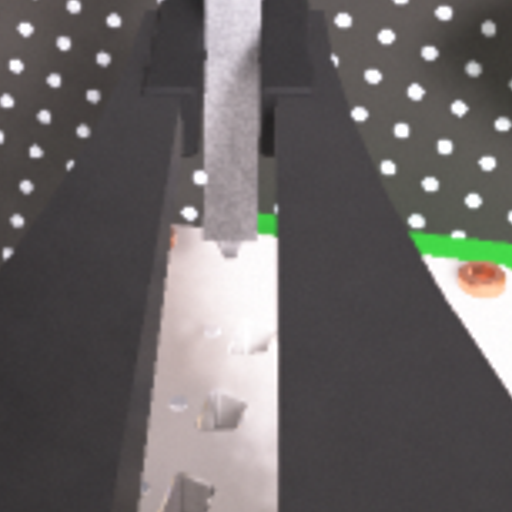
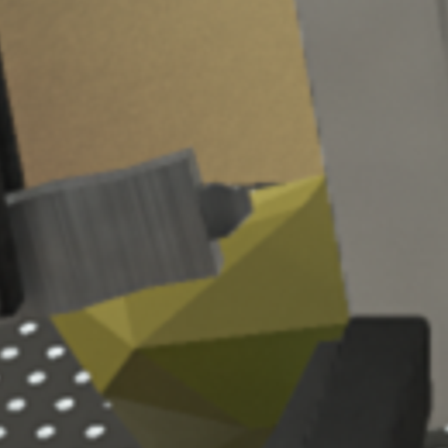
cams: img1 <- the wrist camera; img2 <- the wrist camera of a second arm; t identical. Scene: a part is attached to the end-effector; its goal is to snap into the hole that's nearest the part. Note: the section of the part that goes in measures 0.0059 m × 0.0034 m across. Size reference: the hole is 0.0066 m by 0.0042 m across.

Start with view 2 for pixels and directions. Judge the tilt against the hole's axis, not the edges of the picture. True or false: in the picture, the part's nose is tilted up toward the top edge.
True

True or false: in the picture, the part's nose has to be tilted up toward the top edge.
False

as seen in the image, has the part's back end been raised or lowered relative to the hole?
it's been lowered.

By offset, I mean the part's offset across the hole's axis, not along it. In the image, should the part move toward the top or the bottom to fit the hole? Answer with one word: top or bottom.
top

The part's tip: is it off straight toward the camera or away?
Toward, by 2.1°.

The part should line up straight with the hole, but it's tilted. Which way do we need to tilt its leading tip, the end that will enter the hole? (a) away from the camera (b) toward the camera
a

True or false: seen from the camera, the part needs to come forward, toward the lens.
False

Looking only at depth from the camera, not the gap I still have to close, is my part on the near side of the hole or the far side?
It's on the near side.
